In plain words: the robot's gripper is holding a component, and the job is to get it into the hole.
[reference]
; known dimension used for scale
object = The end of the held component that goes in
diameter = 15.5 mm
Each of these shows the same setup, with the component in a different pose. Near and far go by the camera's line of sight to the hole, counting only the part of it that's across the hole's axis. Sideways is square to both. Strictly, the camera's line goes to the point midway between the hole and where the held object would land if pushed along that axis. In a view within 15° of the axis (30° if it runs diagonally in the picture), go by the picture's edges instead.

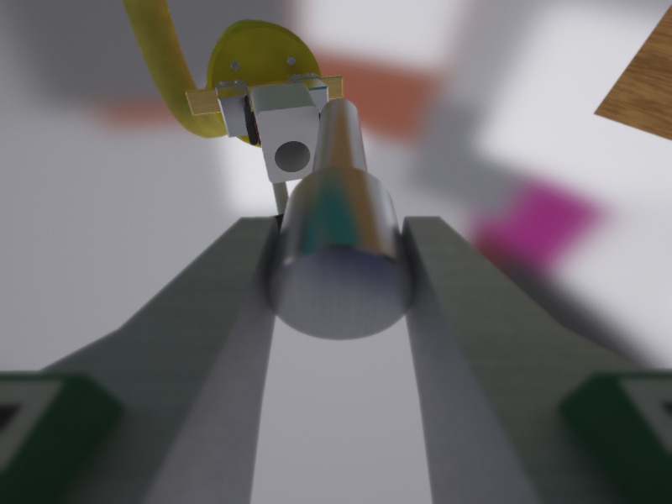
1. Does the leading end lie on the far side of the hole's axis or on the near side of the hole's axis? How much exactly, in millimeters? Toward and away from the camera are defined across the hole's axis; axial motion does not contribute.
near side, 9.8 mm

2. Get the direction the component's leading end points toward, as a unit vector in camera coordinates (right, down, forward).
[0.00, -0.66, 0.75]

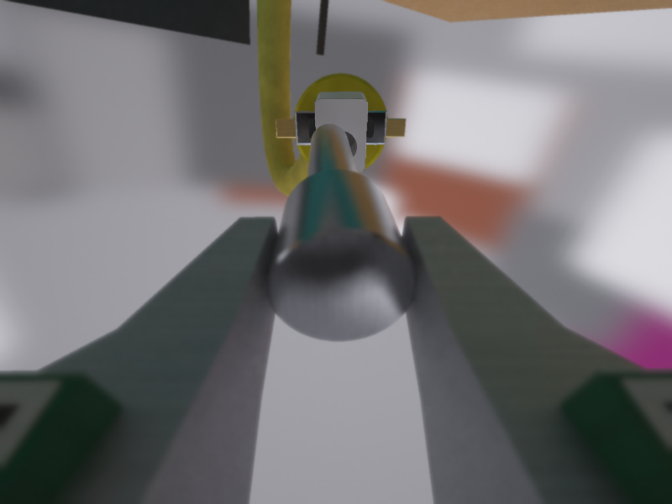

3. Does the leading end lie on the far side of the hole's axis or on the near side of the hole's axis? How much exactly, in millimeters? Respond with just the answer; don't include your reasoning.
near side, 8.4 mm

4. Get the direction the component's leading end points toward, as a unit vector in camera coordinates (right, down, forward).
[-0.05, -0.56, 0.82]

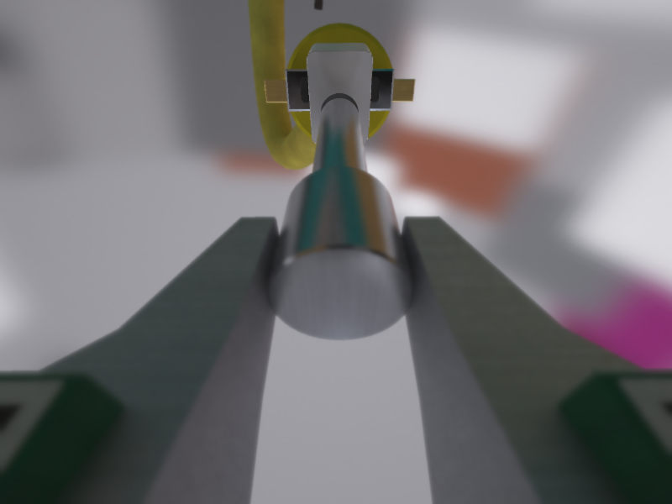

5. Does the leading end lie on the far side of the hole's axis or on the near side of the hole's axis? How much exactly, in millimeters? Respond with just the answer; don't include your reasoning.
0.0 mm

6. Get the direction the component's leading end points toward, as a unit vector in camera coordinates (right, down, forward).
[0.00, -0.66, 0.75]

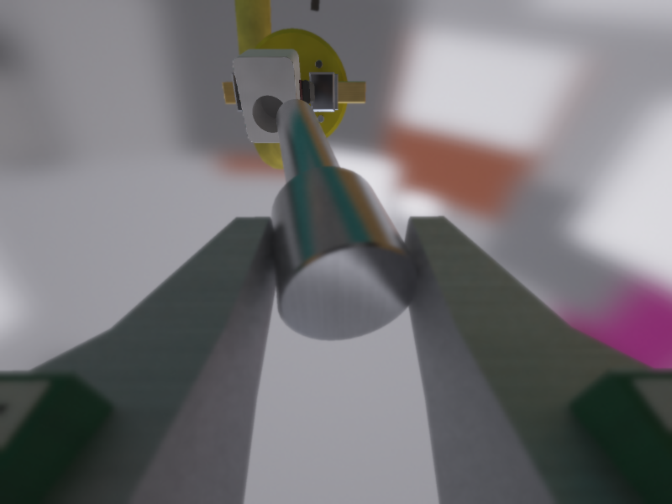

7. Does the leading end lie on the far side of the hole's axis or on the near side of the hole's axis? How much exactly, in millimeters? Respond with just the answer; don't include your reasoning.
near side, 9.8 mm

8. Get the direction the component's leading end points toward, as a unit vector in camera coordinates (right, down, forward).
[-0.21, -0.65, 0.73]

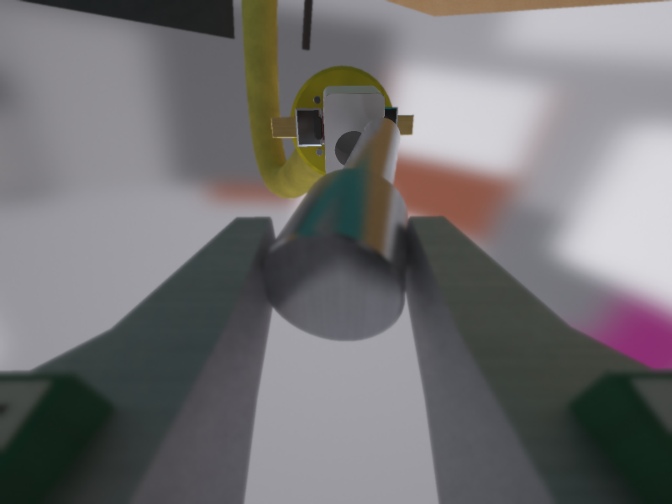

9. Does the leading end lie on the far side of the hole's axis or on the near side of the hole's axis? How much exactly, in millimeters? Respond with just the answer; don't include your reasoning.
near side, 1.5 mm

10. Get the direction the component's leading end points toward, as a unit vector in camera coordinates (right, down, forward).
[0.20, -0.58, 0.79]

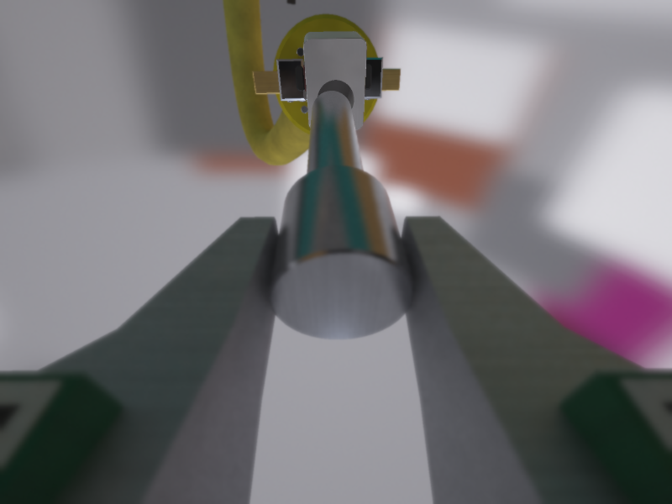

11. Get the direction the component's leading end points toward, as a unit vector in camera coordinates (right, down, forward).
[-0.04, -0.69, 0.73]

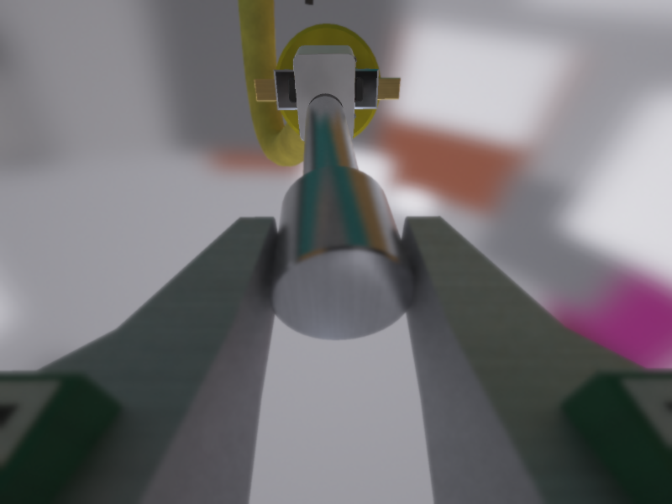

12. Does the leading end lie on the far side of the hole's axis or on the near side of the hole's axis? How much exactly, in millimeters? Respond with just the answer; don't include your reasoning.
near side, 2.7 mm

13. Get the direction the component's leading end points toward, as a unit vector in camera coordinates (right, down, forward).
[-0.07, -0.67, 0.74]

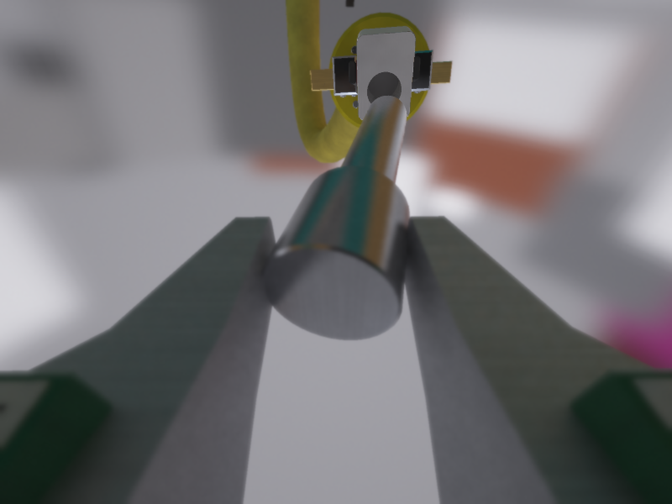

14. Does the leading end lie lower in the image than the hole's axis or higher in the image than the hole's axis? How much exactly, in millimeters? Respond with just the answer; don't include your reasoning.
lower, 1.6 mm

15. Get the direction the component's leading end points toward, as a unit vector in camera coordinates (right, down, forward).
[0.22, -0.66, 0.72]
